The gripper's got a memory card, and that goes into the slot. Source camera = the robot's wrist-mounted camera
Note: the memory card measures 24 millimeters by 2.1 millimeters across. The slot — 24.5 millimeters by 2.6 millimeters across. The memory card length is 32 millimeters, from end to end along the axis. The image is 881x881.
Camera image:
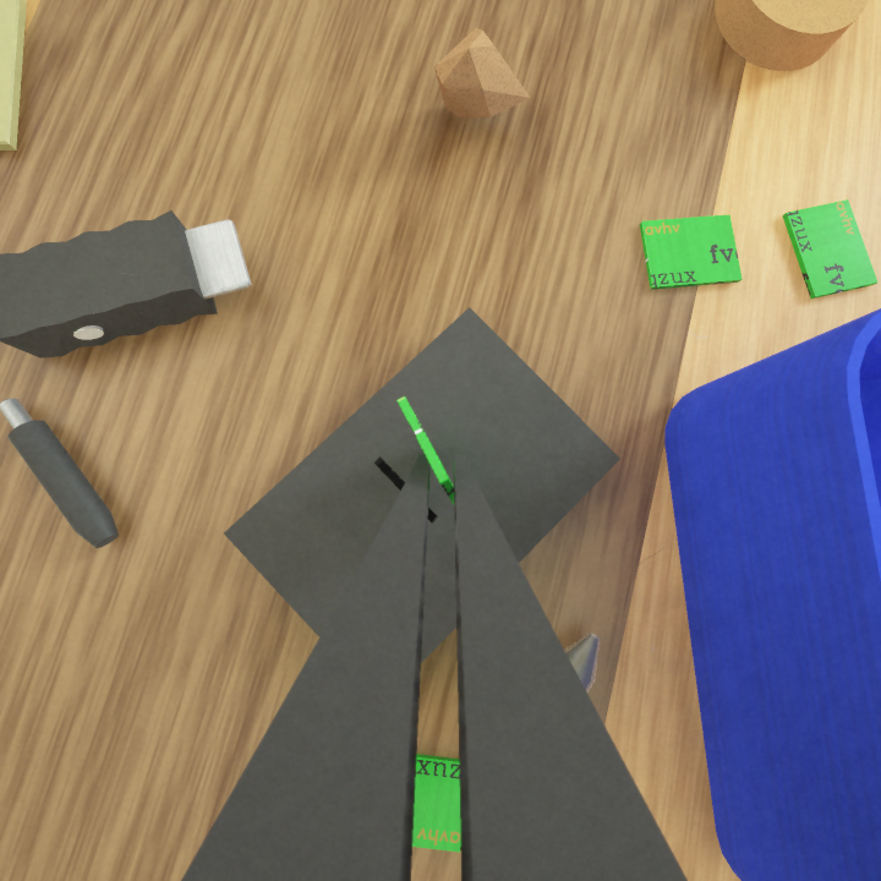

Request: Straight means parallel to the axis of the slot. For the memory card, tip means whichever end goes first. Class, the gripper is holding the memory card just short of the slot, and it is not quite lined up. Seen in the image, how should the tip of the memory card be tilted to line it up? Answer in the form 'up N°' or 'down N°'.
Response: up 15°
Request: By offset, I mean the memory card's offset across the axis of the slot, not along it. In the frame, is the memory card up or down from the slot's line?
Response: It's up from the line in the frame.
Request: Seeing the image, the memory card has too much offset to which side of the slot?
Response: The right
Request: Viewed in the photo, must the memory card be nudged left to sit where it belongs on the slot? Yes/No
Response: Yes
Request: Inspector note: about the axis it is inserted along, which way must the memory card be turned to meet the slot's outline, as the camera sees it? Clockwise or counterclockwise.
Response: counterclockwise
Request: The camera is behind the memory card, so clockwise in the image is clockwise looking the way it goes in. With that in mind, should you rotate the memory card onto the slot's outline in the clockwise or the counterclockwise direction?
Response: Rotate it in the counterclockwise direction.
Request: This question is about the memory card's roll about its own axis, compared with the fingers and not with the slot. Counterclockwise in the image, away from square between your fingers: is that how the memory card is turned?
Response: Yes
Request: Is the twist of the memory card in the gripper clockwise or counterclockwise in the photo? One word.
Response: counterclockwise
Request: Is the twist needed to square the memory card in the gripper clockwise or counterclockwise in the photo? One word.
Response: clockwise
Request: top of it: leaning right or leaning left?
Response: left
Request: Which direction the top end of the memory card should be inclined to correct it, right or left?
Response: It should be inclined to the right.
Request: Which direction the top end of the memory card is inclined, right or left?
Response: It is inclined to the left.
